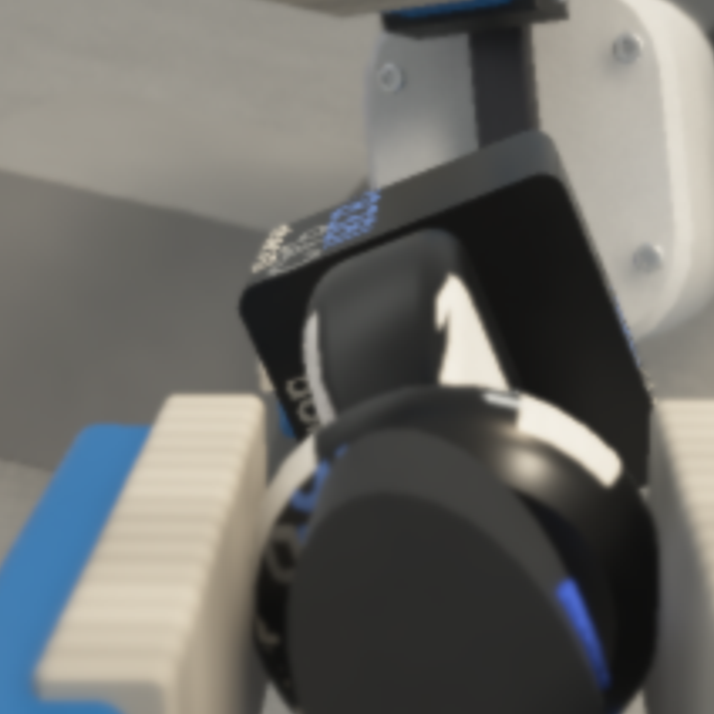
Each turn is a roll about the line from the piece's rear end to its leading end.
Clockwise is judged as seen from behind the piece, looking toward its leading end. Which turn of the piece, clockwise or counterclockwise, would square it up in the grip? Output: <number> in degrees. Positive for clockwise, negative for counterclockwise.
+23
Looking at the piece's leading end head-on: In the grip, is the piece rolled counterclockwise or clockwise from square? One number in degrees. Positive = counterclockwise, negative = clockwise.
-23
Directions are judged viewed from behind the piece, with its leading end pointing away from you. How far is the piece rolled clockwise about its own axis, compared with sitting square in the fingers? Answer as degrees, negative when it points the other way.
-23
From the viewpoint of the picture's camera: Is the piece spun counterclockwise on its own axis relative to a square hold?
Yes
